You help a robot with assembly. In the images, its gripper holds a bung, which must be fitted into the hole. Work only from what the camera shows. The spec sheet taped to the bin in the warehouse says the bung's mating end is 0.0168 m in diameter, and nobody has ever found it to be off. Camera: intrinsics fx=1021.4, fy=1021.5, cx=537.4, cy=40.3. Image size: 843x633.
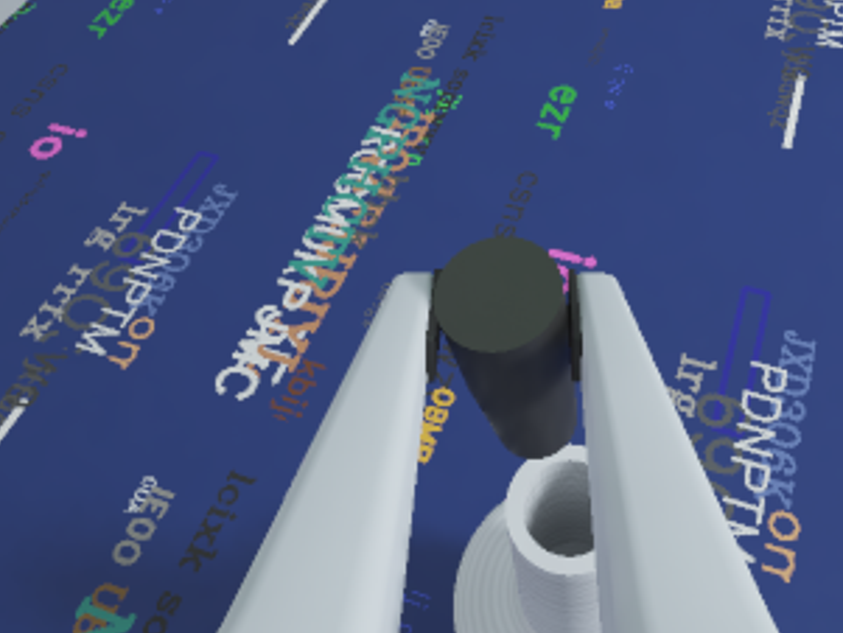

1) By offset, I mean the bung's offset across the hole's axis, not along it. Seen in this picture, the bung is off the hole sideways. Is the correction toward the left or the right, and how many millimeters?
Toward the right, 4.4 mm
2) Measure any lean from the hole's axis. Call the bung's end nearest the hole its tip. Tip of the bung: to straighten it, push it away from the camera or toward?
Toward
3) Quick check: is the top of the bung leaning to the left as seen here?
Yes.
